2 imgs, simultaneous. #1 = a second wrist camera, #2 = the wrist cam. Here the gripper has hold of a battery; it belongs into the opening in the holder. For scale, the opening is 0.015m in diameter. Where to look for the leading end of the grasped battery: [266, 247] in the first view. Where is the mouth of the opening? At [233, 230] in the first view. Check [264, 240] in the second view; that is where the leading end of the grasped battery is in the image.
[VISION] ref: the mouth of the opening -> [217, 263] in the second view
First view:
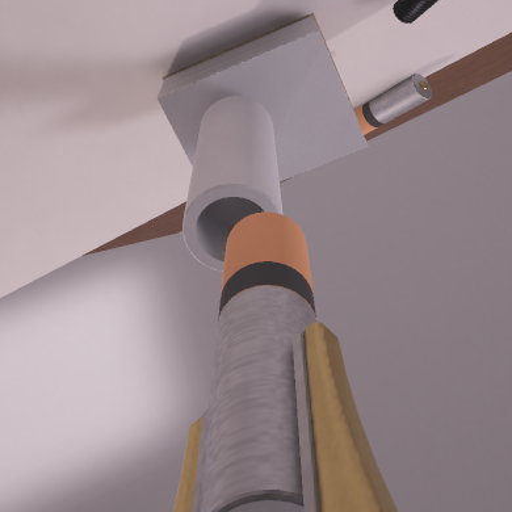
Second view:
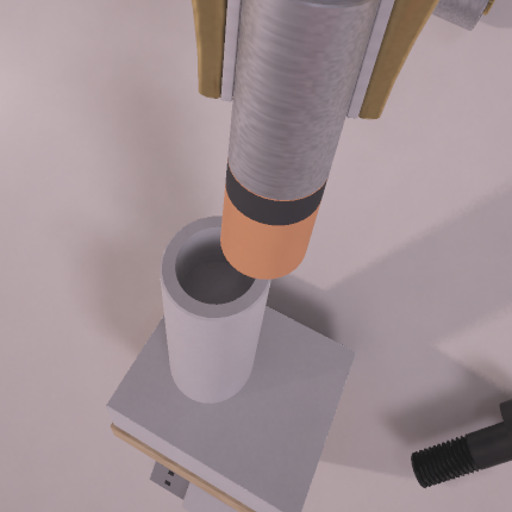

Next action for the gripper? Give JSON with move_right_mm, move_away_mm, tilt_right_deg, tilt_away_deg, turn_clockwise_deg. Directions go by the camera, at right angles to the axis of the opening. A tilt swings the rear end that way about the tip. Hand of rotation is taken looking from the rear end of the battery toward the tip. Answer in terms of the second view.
{"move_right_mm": -7.6, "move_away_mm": 1.3, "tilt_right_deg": -1, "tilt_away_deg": -3, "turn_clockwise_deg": 0}
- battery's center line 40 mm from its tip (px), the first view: [268, 456]
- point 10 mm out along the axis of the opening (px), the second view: [218, 235]
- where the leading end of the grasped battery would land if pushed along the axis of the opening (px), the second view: [258, 274]
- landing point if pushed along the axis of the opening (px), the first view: [264, 209]
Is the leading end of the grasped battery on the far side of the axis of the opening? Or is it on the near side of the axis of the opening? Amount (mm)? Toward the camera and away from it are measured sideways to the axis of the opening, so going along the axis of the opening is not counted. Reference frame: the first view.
near side, 4.5 mm
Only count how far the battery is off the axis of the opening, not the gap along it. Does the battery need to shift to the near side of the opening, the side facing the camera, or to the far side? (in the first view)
far
